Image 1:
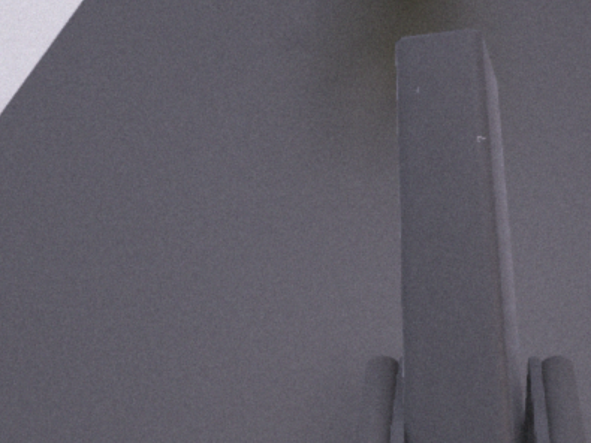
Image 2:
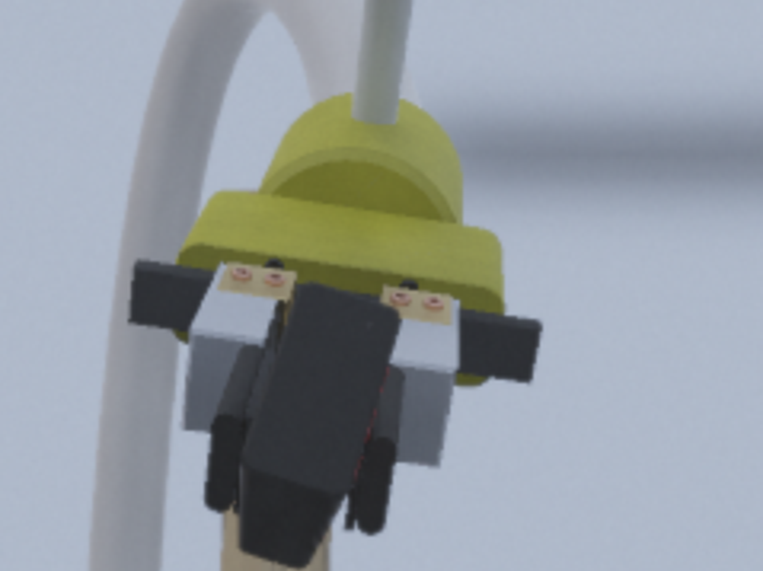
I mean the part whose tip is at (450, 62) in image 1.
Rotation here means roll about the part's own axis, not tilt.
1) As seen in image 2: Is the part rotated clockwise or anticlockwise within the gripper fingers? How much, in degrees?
8° clockwise
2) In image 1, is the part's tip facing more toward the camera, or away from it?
away
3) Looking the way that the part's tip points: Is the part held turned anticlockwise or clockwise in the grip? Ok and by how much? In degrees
8° anticlockwise
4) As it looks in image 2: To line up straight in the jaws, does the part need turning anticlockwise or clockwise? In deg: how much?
8° anticlockwise
